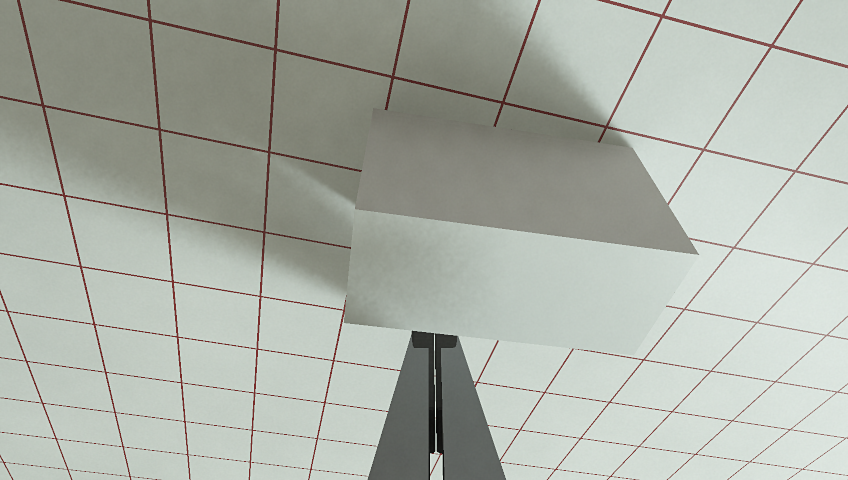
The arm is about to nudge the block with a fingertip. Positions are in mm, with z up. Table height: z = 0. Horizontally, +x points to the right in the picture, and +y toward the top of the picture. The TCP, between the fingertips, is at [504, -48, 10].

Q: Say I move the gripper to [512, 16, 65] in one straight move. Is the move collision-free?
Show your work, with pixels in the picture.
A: Path of the gripper's tip: [434, 338] to [521, 348]
Height above the table: 10 mm to 65 mm
After 28 mm, a finger hits the block at [484, 338].
Answer: No

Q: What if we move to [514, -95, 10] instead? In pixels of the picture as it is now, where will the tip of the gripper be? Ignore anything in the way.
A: [463, 432]
